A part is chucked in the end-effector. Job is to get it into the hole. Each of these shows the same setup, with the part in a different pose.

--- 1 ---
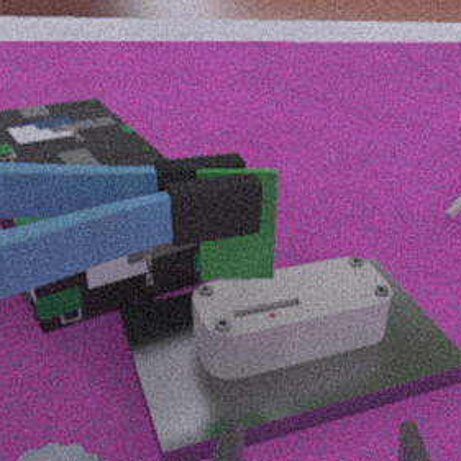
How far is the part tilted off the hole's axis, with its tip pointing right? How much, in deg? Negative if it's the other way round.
+1
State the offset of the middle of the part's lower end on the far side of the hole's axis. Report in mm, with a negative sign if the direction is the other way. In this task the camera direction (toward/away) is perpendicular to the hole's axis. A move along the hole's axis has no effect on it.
-3.1
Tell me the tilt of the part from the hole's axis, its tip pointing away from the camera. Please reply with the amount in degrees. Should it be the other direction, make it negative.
-3
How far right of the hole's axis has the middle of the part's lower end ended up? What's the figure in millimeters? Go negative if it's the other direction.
-10.4
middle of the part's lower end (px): (237, 277)

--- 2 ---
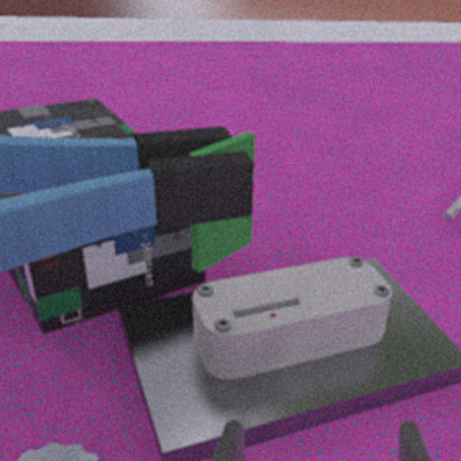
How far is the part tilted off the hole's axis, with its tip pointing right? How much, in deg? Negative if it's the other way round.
0
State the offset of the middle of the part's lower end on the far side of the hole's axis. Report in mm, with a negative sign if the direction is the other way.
-5.7
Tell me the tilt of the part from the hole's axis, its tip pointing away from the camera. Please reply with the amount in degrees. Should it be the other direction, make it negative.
0
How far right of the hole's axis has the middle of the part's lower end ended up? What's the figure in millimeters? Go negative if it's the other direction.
-15.0
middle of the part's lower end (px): (223, 255)

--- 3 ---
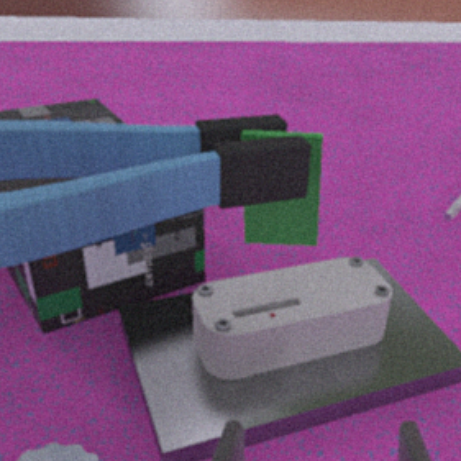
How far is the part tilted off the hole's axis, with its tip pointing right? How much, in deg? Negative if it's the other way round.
+3
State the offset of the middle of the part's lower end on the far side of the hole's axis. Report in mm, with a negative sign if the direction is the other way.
+1.5
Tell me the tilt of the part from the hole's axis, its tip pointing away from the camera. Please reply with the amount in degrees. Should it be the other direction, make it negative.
+1
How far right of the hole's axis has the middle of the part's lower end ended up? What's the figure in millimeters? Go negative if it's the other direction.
+3.4
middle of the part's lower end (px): (281, 242)

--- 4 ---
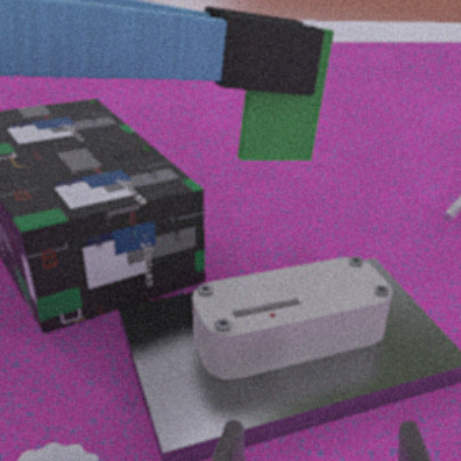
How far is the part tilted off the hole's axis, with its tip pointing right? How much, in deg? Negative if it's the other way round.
-5
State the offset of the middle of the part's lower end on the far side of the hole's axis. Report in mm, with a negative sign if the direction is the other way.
+0.1
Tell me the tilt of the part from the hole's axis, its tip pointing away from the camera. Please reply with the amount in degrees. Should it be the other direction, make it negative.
-8
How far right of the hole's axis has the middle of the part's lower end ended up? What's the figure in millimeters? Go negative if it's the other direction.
+0.1
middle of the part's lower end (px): (275, 159)

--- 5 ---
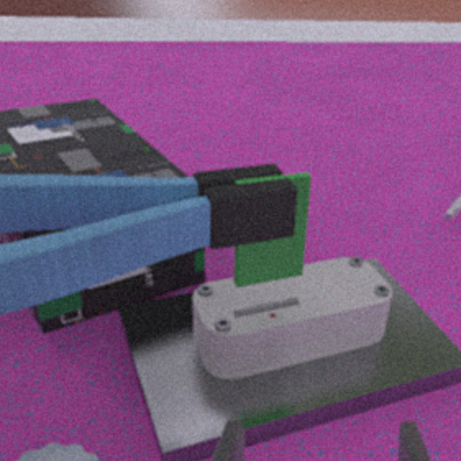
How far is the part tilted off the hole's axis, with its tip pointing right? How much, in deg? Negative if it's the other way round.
0
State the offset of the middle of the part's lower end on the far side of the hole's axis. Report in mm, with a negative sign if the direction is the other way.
0.0
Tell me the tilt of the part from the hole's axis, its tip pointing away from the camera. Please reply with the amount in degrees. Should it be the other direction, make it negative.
0
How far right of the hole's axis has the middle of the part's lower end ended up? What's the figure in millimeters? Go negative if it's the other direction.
0.0
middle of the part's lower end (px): (268, 279)

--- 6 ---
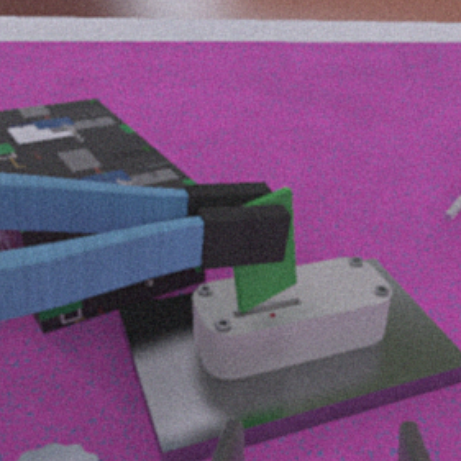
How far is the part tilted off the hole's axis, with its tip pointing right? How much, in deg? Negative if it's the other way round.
+6
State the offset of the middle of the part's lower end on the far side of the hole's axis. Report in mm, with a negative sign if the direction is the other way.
-0.2
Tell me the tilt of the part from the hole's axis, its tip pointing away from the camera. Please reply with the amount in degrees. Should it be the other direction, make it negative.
+2
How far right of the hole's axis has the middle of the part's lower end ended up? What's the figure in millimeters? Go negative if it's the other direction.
+0.1
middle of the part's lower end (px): (268, 296)

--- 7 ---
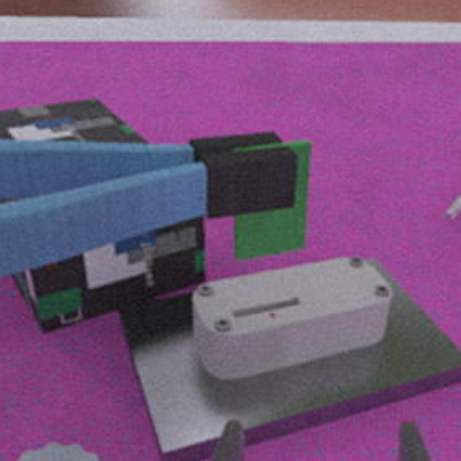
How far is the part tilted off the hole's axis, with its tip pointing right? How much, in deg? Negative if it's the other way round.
+1
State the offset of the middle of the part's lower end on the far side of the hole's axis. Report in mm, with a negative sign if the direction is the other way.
-0.1
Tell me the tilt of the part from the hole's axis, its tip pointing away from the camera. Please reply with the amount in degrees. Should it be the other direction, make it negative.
+2
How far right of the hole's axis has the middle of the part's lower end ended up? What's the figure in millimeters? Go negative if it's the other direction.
0.0
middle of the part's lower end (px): (270, 252)

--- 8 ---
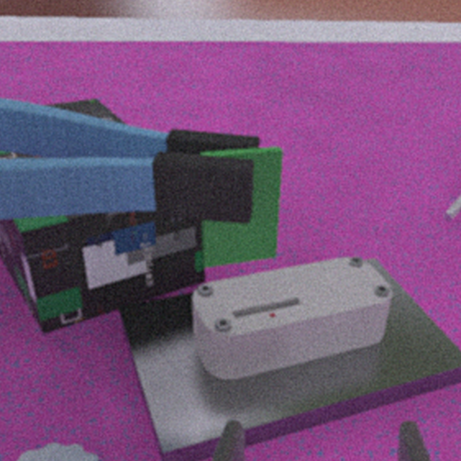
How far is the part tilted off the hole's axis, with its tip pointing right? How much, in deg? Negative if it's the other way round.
0
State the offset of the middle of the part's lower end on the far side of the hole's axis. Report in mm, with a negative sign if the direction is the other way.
-4.2
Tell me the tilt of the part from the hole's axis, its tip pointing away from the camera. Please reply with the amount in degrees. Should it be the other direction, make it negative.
0
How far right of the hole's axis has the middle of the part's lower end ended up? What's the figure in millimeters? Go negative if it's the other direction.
-9.7
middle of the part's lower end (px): (239, 260)
